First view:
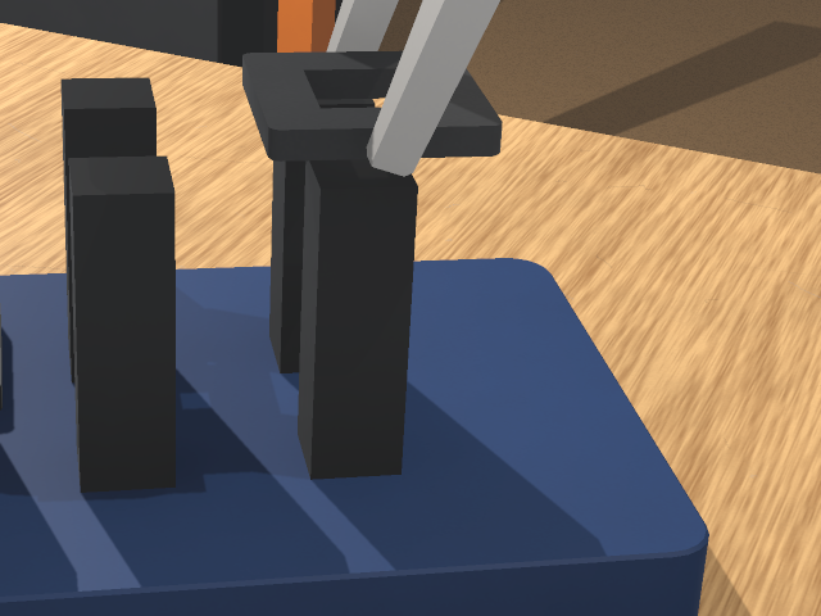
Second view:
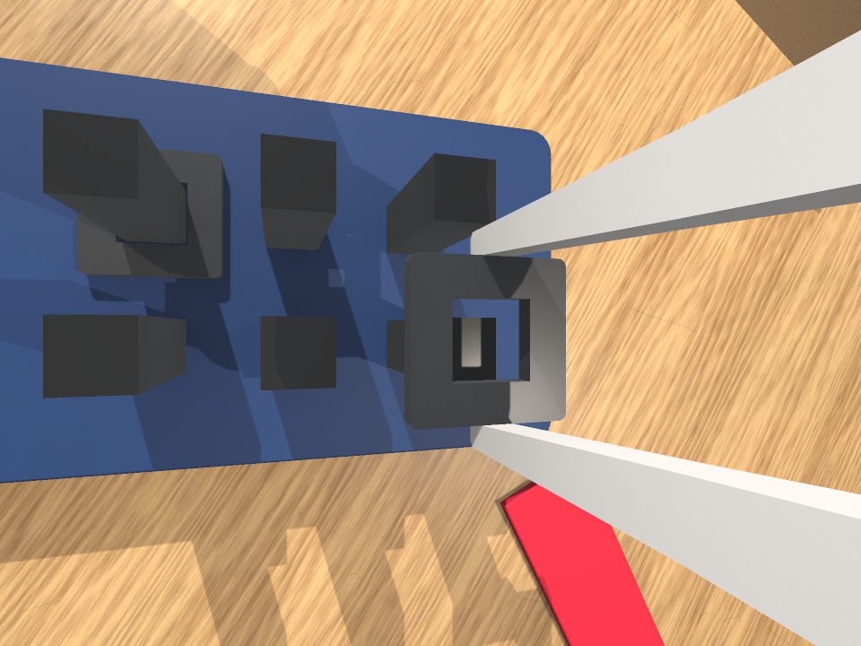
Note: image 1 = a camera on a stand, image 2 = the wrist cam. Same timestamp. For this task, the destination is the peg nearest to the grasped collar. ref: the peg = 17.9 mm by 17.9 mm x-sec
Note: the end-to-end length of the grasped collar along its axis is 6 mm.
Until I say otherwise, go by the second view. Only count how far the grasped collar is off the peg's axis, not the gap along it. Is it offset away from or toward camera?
Away
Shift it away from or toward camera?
Toward
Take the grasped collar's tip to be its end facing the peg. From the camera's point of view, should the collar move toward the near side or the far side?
Toward the near side.
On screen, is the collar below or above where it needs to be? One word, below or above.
above
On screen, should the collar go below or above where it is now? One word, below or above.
below
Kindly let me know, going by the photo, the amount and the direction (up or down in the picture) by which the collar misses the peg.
Up, 3.1 mm
